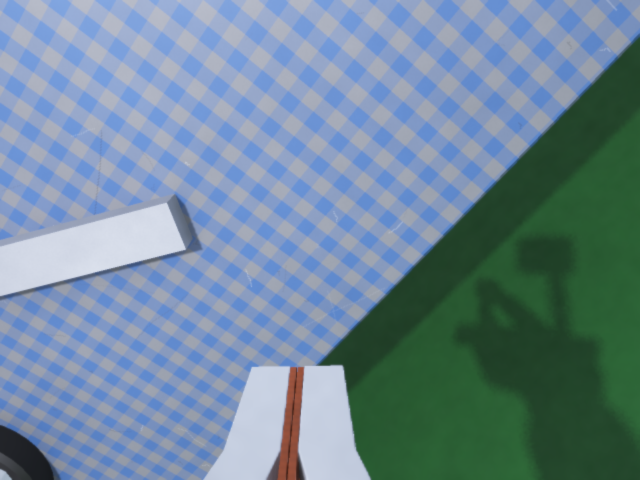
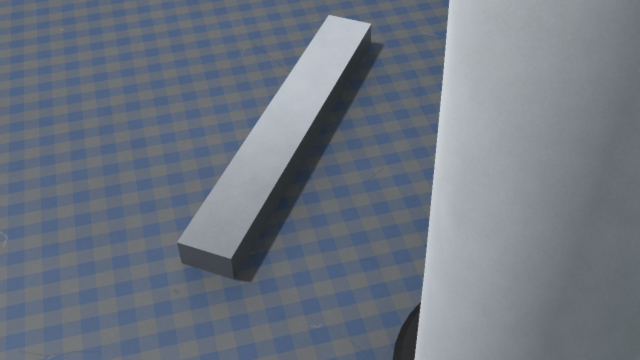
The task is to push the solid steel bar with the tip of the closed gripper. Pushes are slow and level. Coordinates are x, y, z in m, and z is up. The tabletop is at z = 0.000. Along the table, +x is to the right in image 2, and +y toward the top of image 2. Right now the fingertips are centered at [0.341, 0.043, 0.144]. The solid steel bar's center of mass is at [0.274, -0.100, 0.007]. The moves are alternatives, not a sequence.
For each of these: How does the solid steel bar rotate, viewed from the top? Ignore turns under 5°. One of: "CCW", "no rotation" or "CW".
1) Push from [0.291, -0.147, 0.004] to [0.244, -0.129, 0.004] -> CW
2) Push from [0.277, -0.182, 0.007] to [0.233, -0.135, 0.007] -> CW
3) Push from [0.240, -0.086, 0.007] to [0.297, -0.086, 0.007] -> CW
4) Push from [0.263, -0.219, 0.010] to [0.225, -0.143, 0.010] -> CW
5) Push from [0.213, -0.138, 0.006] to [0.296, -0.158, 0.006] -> CCW
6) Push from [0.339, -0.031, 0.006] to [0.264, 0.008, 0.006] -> CCW
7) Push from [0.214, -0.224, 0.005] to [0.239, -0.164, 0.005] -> no rotation
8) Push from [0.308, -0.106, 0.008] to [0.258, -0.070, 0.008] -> CCW
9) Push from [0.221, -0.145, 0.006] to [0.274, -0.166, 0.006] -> CCW
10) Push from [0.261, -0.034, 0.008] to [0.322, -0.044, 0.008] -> CW
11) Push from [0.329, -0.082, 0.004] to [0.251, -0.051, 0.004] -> CCW
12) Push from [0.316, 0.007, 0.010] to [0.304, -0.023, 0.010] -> no rotation
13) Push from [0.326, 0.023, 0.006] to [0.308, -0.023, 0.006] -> no rotation
